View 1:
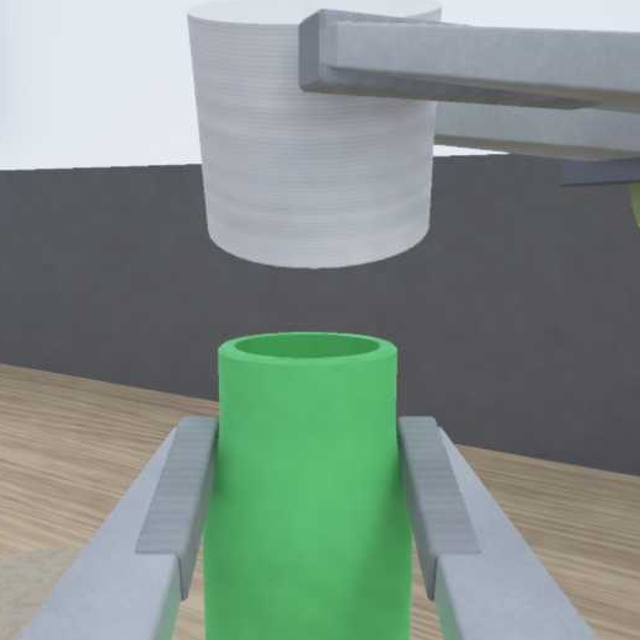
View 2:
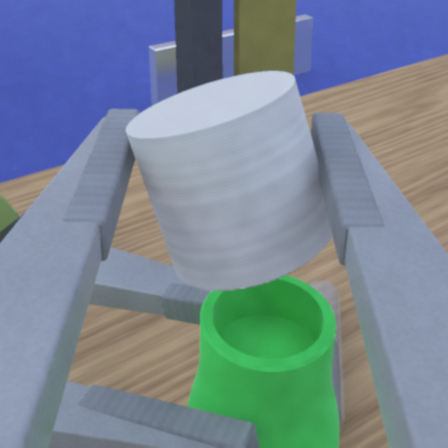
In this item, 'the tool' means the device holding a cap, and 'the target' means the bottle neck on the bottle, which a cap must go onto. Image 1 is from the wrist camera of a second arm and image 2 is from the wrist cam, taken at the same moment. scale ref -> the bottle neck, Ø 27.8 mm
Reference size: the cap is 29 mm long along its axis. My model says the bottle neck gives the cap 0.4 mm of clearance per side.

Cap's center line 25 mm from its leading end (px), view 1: (314, 40)
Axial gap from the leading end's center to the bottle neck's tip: 18.4 mm
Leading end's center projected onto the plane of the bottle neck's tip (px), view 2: (251, 315)
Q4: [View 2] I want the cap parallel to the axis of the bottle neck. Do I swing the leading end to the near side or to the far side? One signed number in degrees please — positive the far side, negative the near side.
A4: 8
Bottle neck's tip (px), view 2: (267, 314)
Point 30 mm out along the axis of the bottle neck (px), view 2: (274, 189)
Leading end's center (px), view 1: (318, 224)
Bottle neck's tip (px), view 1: (307, 344)
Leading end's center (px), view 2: (254, 241)
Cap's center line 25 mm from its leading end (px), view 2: (216, 122)
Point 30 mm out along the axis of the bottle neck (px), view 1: (307, 144)
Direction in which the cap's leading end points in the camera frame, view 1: [0.03, 0.85, 0.53]
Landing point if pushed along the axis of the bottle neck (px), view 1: (317, 348)
